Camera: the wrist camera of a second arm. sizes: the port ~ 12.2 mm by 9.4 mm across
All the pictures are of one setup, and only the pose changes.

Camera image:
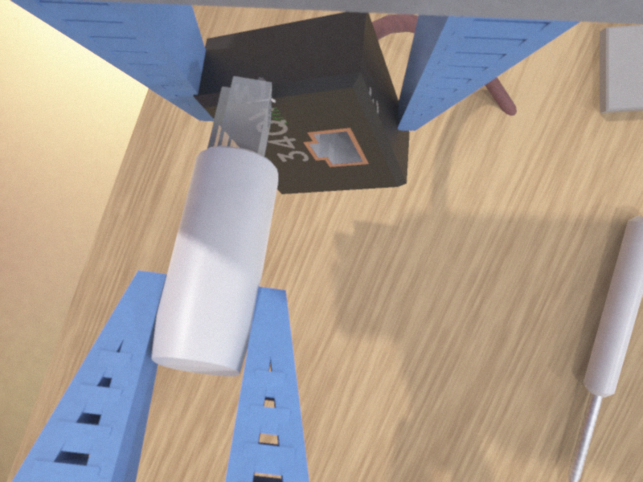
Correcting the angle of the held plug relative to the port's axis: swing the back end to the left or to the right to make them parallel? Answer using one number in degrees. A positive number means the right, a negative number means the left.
1

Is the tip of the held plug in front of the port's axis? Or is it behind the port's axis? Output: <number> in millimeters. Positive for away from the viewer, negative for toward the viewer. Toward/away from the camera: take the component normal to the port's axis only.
-14

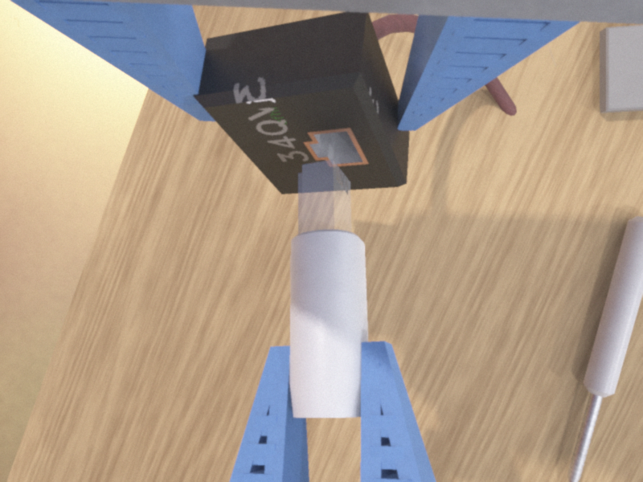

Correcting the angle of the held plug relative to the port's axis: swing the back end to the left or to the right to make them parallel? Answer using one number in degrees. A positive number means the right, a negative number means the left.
-7

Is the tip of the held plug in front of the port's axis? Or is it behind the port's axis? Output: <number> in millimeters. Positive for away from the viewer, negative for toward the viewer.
1

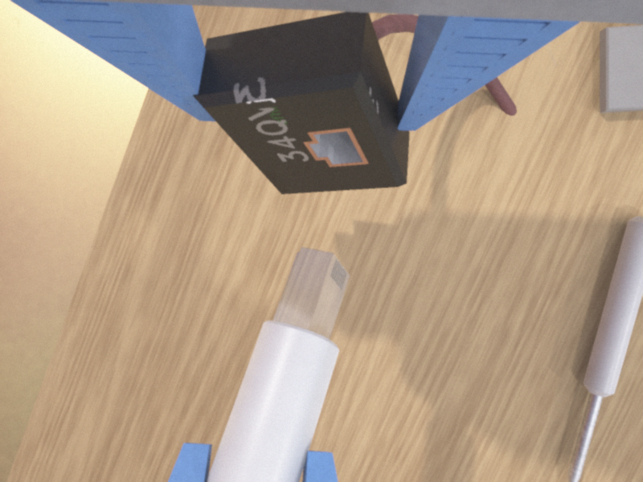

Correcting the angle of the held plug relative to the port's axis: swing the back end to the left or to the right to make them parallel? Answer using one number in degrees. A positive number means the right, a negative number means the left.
11

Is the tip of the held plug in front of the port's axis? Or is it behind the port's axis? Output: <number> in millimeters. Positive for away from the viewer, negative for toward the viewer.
0

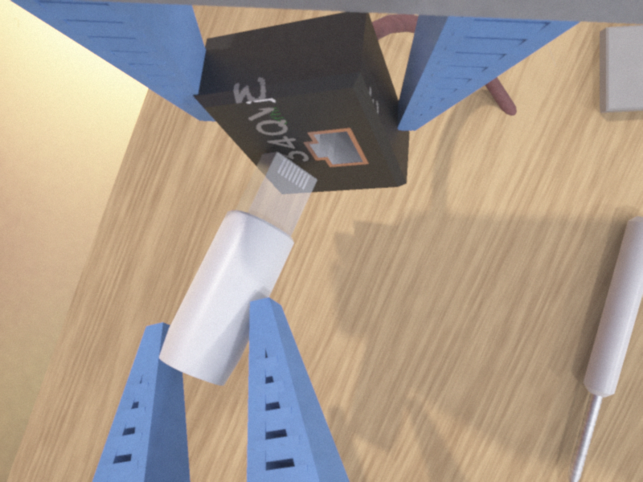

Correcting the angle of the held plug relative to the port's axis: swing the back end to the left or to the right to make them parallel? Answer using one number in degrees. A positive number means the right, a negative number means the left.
17

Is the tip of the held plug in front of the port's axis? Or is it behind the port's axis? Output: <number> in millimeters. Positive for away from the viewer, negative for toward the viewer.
7

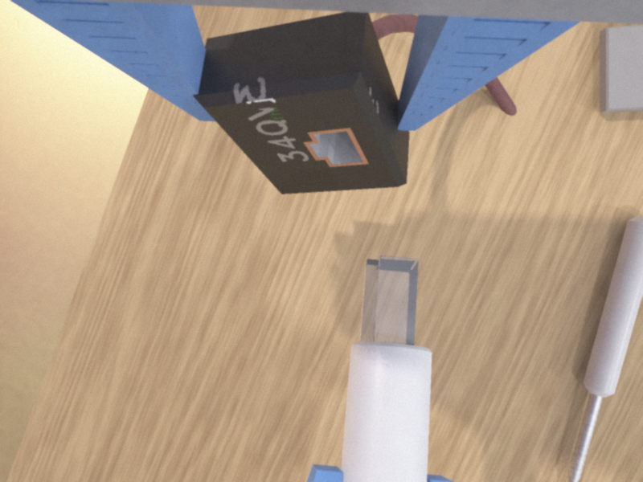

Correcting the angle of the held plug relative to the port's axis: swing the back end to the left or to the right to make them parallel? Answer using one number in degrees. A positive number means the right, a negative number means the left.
0

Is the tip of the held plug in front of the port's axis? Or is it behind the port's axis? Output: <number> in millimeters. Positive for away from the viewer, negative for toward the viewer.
-4

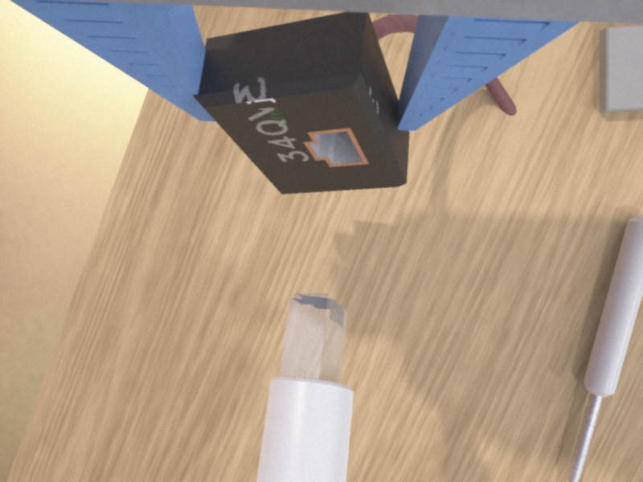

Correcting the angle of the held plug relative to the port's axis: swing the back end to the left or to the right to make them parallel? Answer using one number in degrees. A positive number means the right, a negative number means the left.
0

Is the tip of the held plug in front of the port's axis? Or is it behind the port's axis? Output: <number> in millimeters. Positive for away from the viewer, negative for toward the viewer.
0

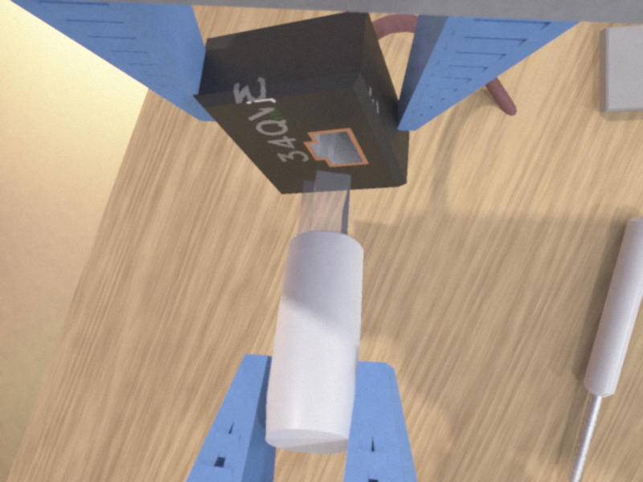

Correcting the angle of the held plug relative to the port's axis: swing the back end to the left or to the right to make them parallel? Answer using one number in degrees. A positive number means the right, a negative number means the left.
-1

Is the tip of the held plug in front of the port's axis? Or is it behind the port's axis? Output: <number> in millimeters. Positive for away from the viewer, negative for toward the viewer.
-2
